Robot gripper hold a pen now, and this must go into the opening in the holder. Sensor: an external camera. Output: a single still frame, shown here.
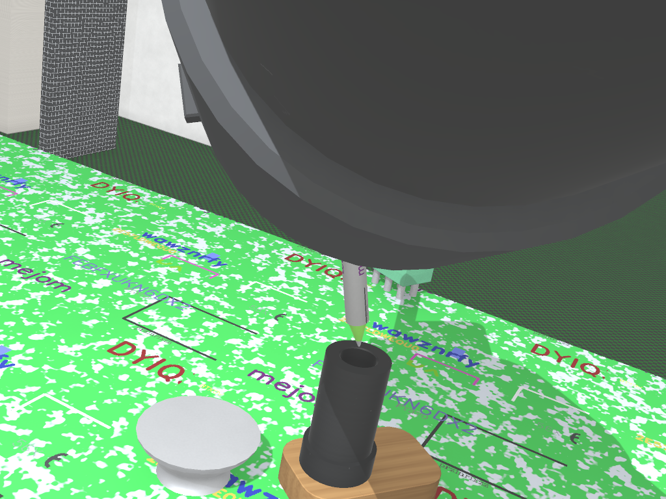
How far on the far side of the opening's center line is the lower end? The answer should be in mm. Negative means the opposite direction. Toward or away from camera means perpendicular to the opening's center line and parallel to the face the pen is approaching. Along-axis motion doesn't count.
+3.1

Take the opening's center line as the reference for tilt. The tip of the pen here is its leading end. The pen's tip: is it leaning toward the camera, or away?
away

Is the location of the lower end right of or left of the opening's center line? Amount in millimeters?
left, 0.8 mm

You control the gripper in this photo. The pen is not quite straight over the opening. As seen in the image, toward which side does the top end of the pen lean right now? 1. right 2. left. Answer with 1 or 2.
2

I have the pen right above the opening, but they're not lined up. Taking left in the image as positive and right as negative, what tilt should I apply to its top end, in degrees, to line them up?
-13°
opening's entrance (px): x=358, y=357
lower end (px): x=359, y=345
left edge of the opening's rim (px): x=340, y=352
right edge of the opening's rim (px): x=377, y=361
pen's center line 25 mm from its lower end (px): x=355, y=289
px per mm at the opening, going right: 2.7
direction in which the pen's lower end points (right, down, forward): [0.07, 0.88, 0.46]
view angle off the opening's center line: 61°
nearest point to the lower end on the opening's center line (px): x=360, y=350
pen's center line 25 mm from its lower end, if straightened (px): x=371, y=286
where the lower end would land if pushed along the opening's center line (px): x=357, y=352
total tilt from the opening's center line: 15°
